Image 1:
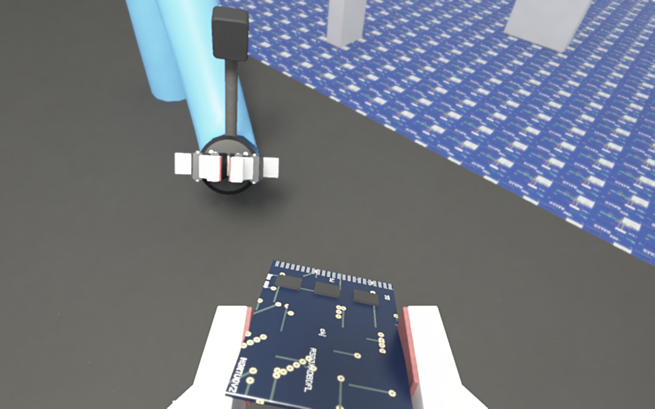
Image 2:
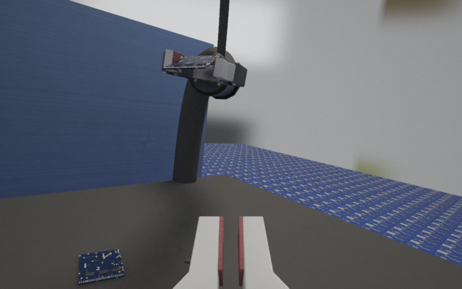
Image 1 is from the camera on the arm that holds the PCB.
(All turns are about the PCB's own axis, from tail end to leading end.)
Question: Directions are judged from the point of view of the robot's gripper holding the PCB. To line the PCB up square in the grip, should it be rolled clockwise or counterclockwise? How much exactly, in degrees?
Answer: 11 deg counterclockwise
